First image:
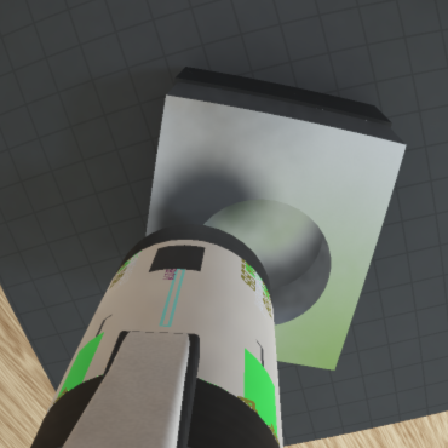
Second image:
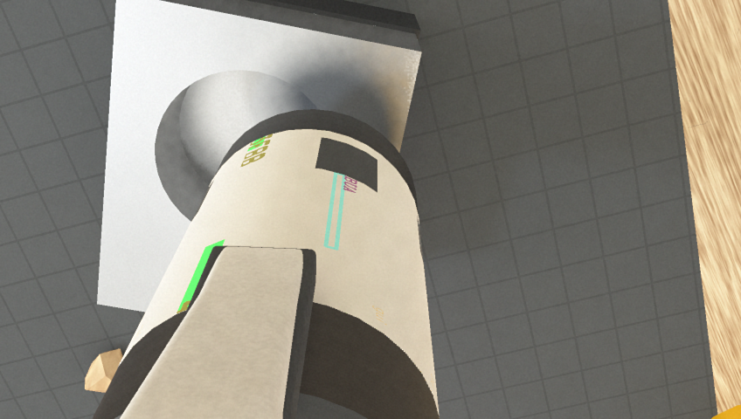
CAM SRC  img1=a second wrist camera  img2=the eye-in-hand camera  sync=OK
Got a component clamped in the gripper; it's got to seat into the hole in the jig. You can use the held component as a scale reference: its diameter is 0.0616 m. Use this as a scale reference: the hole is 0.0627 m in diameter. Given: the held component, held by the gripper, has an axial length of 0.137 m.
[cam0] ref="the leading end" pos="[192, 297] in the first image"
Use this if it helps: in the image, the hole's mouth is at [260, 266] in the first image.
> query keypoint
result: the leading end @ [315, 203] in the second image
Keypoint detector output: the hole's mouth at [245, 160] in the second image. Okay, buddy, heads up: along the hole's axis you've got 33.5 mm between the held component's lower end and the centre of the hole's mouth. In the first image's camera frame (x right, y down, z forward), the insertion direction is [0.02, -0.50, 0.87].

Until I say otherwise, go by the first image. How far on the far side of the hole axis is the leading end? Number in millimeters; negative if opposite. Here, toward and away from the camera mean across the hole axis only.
-0.2
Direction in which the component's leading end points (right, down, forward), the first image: [0.01, -0.44, 0.90]
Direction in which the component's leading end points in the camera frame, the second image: [0.01, -0.44, 0.90]
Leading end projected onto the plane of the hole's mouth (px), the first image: [200, 260]
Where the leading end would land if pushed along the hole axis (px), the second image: [322, 167]
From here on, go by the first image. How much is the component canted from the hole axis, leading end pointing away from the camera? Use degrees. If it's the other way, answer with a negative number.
4
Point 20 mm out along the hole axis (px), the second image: [236, 179]
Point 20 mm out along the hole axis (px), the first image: [260, 288]
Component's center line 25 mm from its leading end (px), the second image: [308, 242]
